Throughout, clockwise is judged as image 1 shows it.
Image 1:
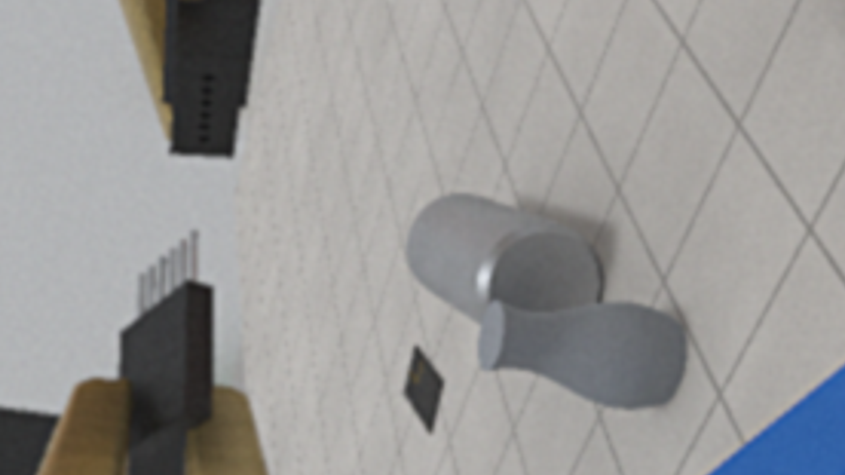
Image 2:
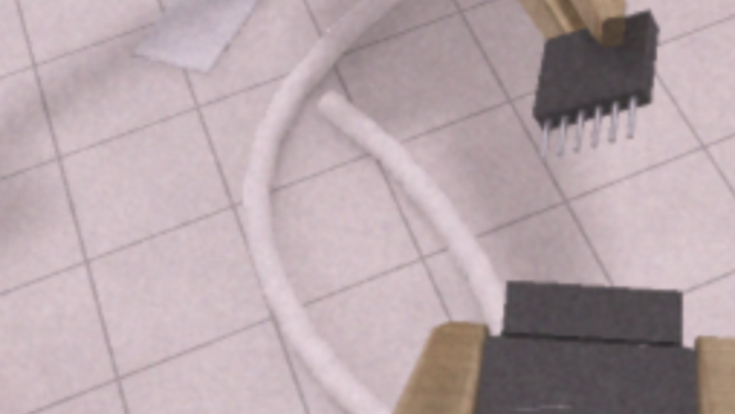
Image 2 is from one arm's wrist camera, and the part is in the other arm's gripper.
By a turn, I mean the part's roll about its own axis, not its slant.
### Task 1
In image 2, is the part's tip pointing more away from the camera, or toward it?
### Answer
toward

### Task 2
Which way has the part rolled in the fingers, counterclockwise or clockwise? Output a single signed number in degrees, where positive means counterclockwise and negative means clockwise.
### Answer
-27
